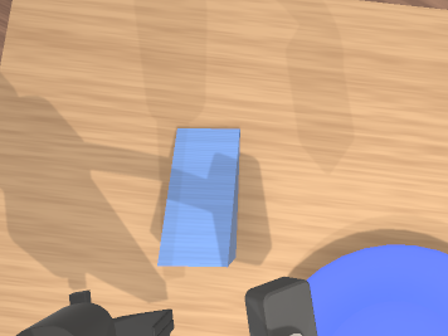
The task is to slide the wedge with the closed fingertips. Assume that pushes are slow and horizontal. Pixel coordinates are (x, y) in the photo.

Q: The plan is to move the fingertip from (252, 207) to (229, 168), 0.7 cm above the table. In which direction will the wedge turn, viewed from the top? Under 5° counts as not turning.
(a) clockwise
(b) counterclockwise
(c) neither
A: b
